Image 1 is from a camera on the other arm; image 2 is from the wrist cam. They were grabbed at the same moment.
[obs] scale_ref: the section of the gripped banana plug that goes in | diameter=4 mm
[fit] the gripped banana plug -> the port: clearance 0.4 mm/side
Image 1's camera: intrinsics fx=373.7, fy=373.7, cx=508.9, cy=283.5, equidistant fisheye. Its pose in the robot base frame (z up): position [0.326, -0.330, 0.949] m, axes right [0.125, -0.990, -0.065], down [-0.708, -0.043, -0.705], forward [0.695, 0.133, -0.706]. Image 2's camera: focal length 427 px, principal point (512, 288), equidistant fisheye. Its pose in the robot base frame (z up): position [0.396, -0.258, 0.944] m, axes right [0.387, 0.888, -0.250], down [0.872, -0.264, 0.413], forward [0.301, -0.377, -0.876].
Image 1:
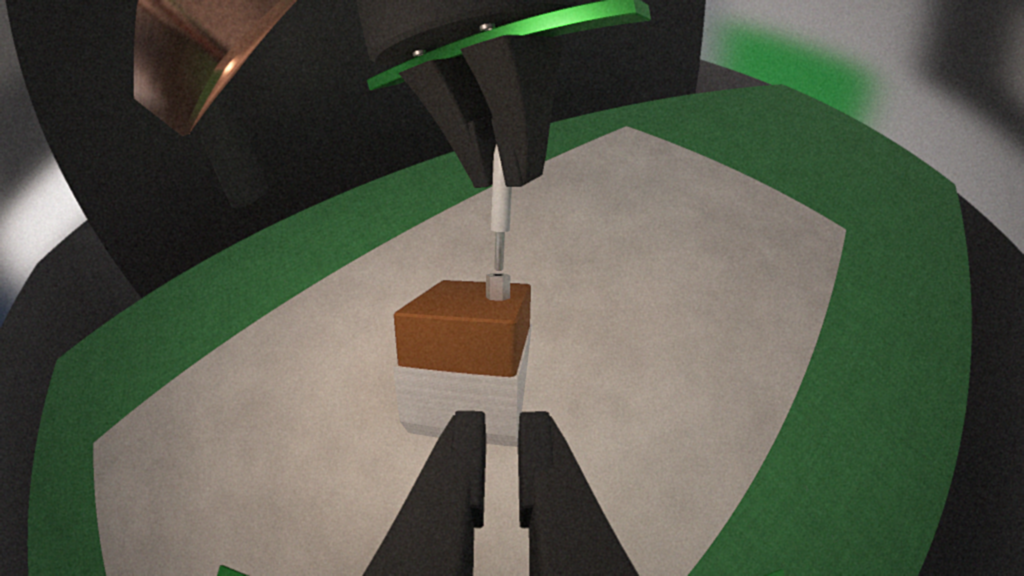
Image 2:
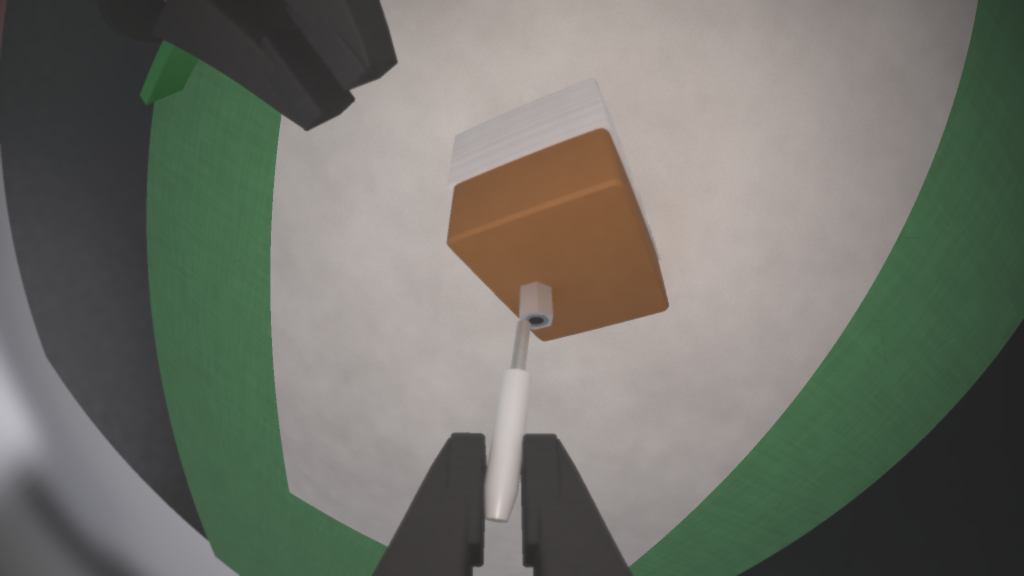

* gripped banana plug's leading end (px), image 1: (498, 270)
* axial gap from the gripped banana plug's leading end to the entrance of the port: 3.4 mm
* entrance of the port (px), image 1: (498, 275)
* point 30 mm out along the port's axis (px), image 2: (539, 415)
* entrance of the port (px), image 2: (536, 320)
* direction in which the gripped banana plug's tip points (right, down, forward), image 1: [-0.05, 0.93, 0.37]
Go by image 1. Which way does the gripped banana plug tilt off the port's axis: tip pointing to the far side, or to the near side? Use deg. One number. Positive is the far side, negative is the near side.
9
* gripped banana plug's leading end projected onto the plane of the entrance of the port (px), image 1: (498, 277)
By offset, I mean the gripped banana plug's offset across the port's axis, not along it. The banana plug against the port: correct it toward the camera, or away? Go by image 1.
away
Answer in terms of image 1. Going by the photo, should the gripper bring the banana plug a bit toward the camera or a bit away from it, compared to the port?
A bit away from the camera, 6.0 mm.
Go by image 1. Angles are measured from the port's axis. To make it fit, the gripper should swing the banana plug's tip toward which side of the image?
Right
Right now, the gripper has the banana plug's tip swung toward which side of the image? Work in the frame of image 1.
Left
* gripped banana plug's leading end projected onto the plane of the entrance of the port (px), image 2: (524, 312)
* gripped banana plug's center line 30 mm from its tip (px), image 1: (501, 201)
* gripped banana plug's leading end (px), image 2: (524, 322)
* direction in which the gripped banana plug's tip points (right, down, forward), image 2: [0.12, -0.74, 0.66]
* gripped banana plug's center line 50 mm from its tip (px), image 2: (500, 493)
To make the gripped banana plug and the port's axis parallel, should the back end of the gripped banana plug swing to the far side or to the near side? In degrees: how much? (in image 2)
far side, 7 deg
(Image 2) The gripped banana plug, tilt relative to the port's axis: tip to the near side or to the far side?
far side
